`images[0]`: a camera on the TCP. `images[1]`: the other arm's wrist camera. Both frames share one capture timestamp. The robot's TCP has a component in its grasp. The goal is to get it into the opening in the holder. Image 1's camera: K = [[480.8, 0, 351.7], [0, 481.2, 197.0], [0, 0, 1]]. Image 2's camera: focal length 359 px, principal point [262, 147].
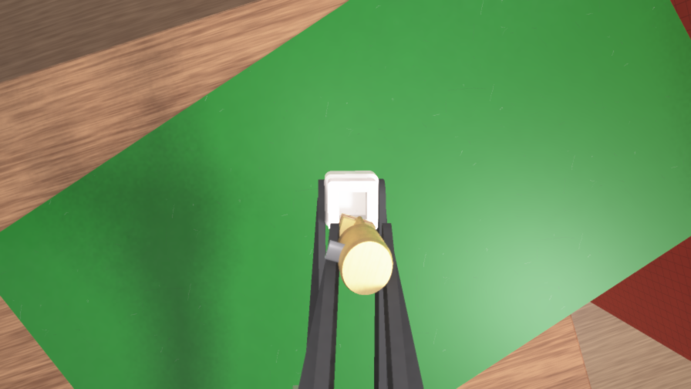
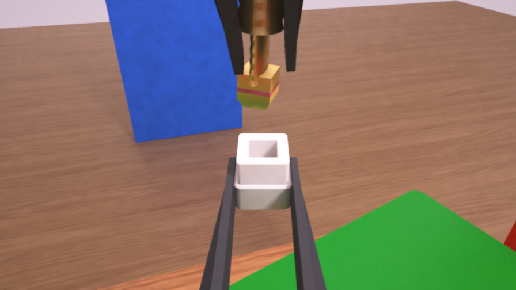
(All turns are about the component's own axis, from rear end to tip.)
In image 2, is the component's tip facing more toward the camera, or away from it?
away
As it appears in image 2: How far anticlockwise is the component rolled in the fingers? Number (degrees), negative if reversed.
-17
